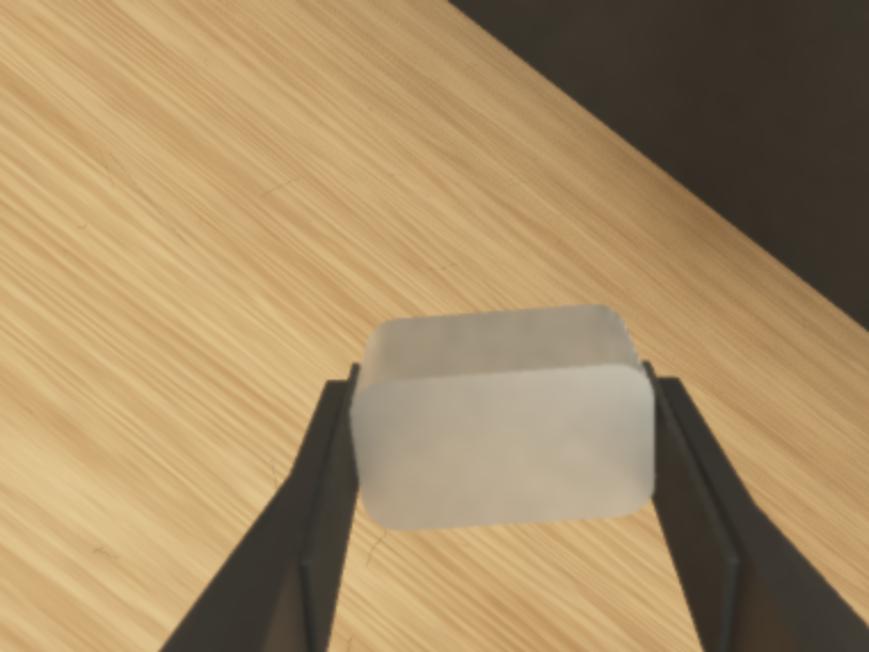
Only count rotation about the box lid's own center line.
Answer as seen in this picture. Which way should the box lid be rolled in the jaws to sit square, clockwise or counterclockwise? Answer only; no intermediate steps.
clockwise
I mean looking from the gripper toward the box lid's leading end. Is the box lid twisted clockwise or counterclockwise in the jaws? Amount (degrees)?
4 deg counterclockwise
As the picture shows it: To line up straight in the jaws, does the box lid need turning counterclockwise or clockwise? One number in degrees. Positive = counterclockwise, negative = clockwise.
-4
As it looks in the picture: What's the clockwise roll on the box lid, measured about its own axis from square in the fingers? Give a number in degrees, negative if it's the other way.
-4
